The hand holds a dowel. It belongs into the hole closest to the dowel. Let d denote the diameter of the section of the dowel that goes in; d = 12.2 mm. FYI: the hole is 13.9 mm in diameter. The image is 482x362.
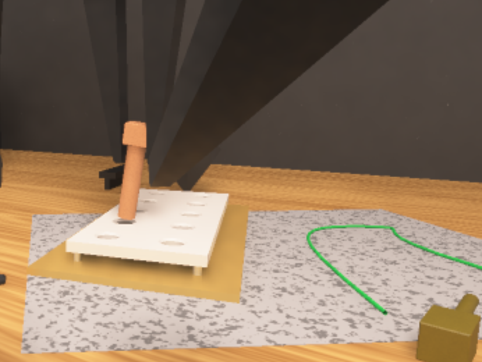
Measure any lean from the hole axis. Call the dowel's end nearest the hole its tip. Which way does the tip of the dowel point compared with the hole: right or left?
Left
